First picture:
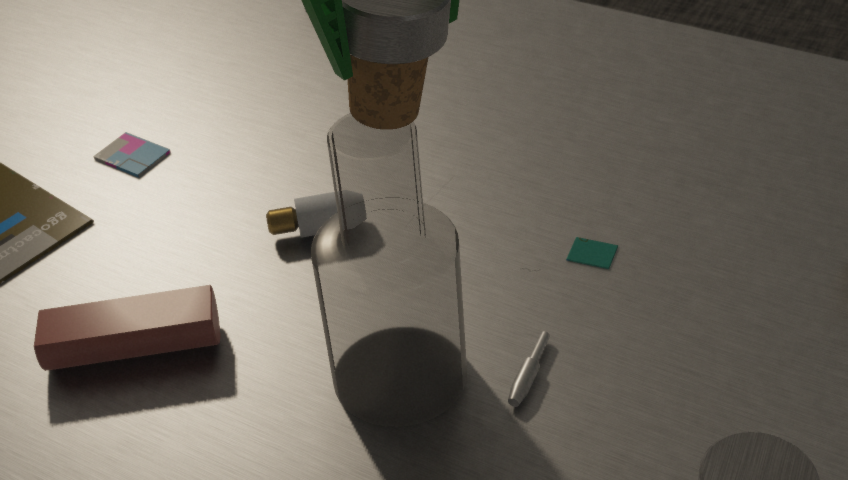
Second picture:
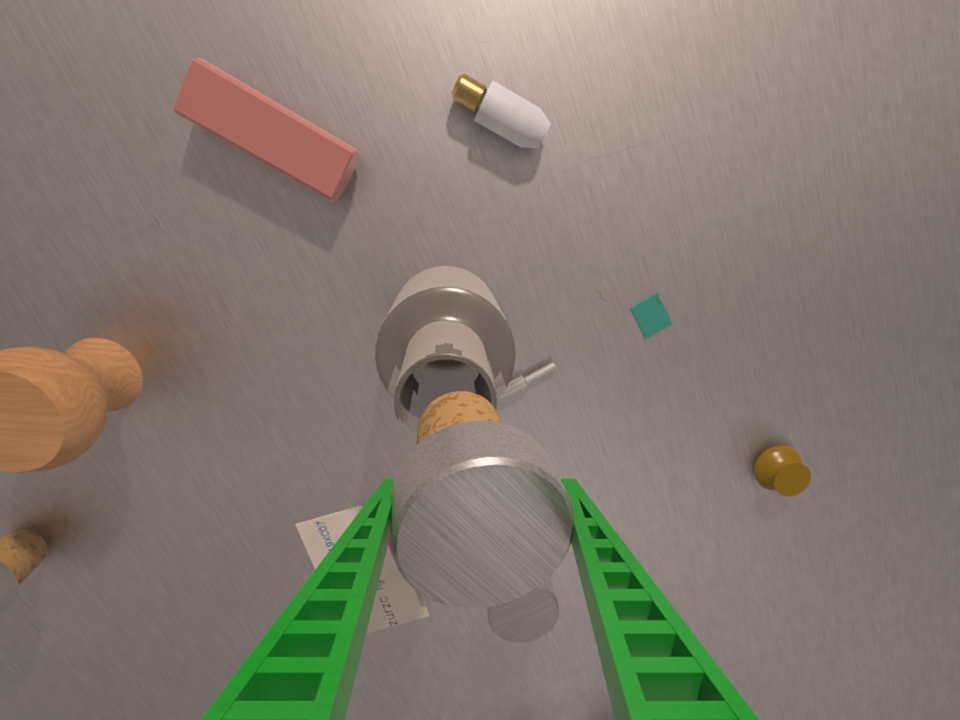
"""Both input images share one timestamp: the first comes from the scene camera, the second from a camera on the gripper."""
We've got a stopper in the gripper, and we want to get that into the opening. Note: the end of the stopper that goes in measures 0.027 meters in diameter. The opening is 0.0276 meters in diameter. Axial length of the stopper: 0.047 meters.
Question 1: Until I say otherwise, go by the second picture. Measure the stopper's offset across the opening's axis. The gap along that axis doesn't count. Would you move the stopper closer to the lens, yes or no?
Yes
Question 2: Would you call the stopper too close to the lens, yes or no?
No
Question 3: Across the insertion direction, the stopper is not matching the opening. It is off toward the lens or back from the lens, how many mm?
Back from the lens, 4 mm.
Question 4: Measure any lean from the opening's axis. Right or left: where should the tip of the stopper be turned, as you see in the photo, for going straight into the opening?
right
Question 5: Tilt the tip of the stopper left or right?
Right
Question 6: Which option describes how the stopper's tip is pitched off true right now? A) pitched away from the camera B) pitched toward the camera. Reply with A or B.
B
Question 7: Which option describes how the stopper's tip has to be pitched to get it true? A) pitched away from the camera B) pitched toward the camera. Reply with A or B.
A
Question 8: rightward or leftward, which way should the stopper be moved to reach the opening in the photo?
leftward
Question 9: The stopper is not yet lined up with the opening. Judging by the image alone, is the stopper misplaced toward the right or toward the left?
Toward the right
